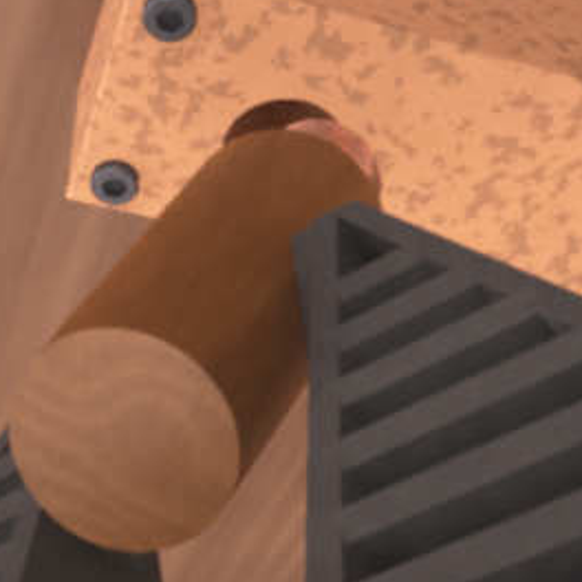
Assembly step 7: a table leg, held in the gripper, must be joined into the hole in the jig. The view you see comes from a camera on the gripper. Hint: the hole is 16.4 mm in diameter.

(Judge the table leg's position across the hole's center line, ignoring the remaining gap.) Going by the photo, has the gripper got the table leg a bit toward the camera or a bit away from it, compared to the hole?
A bit toward the camera, 3.7 mm.
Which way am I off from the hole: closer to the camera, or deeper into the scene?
Closer to the camera.
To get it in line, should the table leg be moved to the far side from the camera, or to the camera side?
To the far side from the camera, 3.7 mm.
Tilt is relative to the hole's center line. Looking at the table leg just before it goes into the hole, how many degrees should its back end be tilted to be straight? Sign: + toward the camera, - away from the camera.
-27°
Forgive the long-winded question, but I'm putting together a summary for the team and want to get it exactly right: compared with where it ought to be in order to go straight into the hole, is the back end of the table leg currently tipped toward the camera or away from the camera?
Toward
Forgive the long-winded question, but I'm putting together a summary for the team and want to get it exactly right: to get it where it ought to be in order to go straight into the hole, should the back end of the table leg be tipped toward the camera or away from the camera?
Away
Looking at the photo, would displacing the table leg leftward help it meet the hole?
Yes
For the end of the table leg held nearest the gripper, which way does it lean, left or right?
left
